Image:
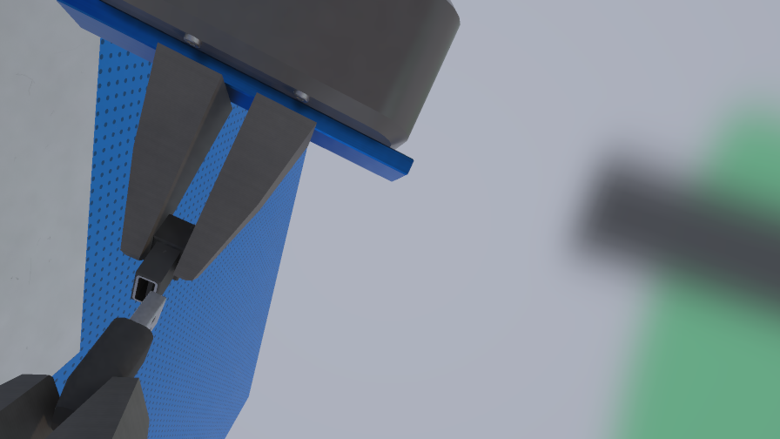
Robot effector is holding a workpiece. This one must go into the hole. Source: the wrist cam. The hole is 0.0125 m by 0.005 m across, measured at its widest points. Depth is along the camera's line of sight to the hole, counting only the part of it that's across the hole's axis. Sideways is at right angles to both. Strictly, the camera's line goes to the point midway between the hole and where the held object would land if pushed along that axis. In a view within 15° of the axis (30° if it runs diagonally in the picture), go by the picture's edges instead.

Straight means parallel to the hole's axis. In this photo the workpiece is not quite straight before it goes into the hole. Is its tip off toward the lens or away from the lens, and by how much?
Away from the lens, 7.6°
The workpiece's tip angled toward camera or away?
away
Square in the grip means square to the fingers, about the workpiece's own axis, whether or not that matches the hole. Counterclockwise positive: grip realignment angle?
+27.8°
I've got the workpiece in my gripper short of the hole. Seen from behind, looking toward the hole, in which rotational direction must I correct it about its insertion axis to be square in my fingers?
Counter-clockwise
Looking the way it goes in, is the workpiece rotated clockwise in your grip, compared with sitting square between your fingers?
Yes
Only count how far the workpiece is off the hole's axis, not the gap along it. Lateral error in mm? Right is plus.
4.5 mm
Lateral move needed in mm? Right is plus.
-4.5 mm
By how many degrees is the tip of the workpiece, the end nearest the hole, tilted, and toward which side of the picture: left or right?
3.0° to the right
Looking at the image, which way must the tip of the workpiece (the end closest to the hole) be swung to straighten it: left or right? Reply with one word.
left
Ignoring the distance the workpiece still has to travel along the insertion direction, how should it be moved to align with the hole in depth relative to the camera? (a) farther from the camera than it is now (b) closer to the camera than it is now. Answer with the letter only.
a
